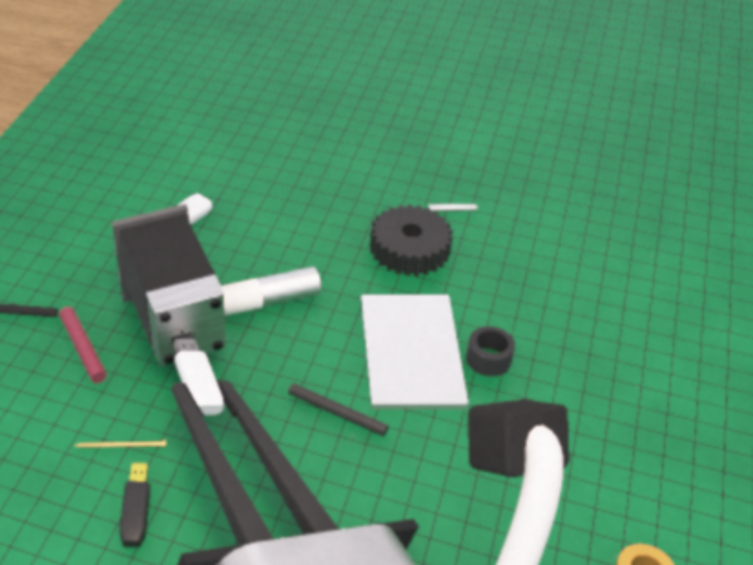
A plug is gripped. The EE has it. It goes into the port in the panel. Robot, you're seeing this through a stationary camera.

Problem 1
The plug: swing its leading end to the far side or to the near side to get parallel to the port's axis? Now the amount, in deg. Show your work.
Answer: Leading end at [184, 341]
50 mm back along its center line: [209, 408]
If it were straight, that would be at [212, 406]
The difference has a component of 0.1 px to the far side
At about 1.14 px/mm, that's 0.1 / 1.14 = 0.1 mm
Its tail end leans asin(0.1 / 50) = 0° that way
Answer: 0°
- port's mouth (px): [182, 338]
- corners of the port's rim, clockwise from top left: [171, 338], [192, 332], [193, 338], [172, 343]
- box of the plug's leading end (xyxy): [173, 338, 195, 344]
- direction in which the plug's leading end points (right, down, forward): [-0.30, -0.65, 0.70]
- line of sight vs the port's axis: 49°
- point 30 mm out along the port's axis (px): [199, 375]
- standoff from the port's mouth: 2.9 mm
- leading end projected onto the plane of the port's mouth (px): [182, 338]
